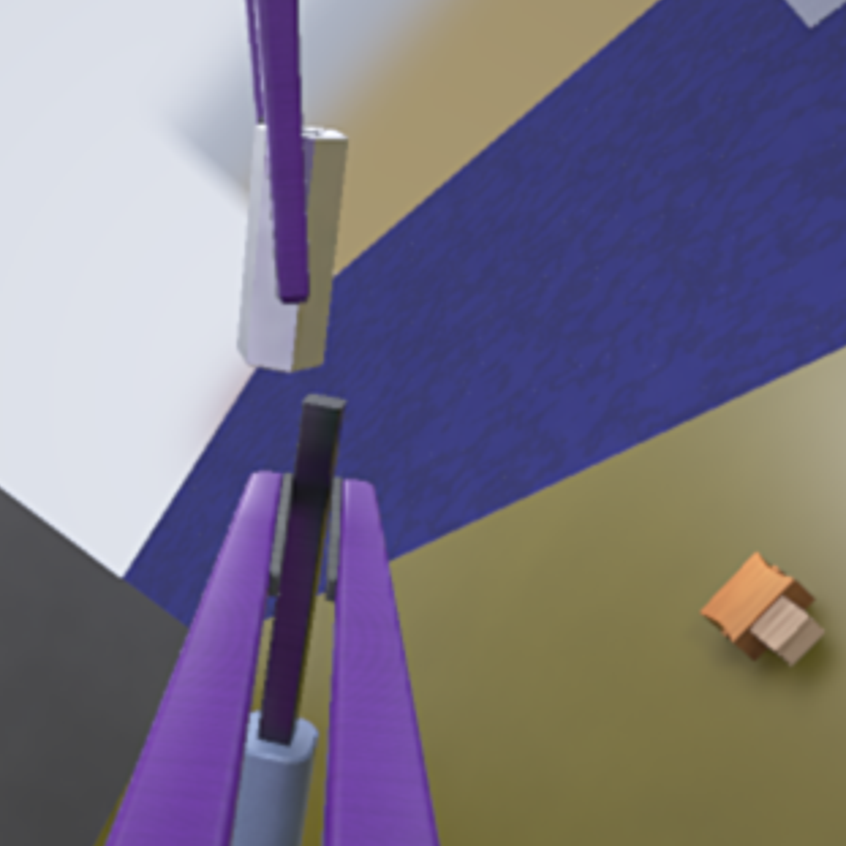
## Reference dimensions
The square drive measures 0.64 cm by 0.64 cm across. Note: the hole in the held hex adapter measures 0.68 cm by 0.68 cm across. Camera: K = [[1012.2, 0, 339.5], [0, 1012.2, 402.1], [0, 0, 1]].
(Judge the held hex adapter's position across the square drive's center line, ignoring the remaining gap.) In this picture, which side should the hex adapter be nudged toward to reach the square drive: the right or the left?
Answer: It should be nudged toward the right.

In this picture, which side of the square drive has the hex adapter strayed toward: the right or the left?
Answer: It has strayed toward the left.

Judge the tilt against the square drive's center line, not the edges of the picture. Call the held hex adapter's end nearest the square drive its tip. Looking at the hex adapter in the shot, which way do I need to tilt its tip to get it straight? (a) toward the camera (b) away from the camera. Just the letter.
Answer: a

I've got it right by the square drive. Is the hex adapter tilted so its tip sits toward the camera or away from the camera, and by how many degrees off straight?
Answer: Tip away from the camera, 6.0°

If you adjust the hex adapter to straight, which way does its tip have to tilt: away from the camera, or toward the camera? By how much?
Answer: Toward the camera, 6.0 degrees
